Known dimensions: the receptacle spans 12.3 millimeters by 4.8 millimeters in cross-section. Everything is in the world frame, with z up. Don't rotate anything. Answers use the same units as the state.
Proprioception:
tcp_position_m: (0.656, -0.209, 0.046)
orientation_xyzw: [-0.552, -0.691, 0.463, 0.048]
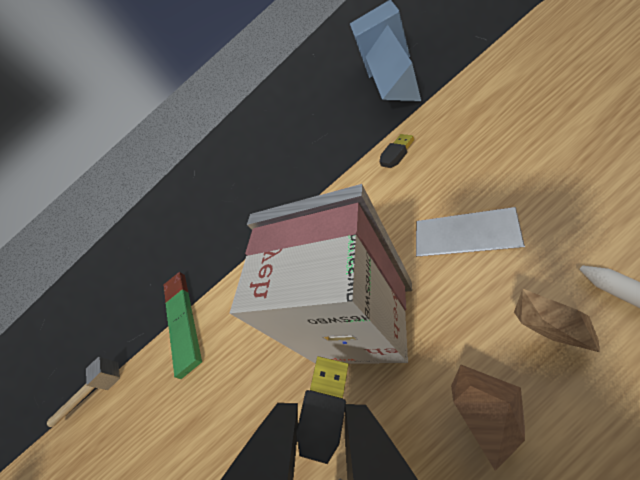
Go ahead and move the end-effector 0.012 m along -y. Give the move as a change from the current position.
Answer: (0.000, -0.012, 0.000)
